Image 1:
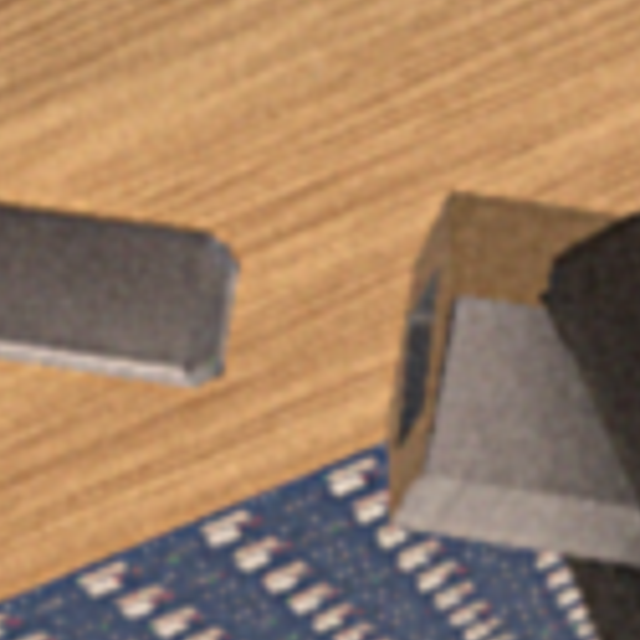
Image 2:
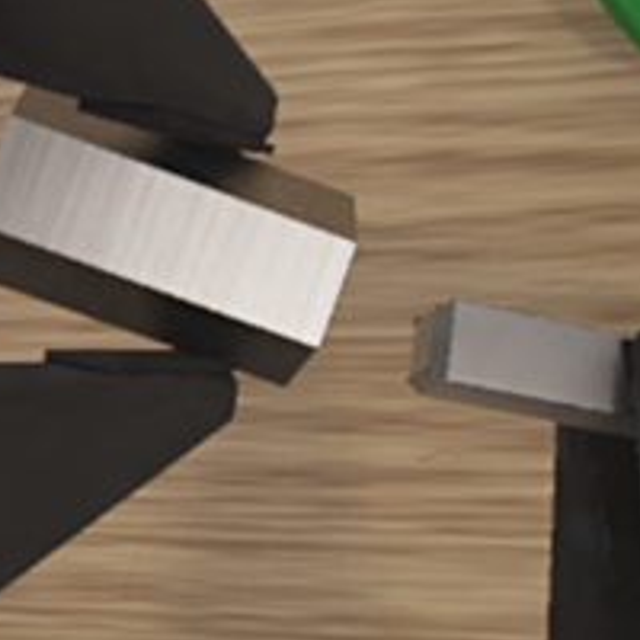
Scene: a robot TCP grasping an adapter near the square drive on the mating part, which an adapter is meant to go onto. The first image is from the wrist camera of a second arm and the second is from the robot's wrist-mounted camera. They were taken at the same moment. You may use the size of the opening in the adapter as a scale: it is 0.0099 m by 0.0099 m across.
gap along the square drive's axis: 12 mm
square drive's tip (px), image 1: (228, 314)
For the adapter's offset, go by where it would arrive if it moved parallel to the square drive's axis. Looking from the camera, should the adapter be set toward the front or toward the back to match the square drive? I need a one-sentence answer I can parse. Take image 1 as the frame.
It should be set toward the front.
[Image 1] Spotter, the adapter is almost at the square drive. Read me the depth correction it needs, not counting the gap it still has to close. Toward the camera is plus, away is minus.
+3 mm
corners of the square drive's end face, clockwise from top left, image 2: (413, 318), (438, 302), (430, 372), (405, 385)
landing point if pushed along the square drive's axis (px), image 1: (230, 332)
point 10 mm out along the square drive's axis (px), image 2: (335, 326)
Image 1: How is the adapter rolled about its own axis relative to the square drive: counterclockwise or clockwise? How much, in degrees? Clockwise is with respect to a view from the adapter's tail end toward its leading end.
clockwise, 17°
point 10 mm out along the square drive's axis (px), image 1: (385, 336)
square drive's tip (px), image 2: (421, 344)
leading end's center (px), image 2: (322, 292)
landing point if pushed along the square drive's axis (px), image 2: (427, 314)
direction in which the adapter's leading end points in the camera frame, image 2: [0.93, 0.34, 0.14]
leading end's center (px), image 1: (417, 359)
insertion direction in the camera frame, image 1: [-0.97, -0.15, 0.20]
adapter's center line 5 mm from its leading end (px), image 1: (495, 371)
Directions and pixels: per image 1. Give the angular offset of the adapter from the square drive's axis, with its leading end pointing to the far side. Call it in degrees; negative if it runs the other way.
-9
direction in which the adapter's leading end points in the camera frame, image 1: [-0.99, -0.15, 0.05]
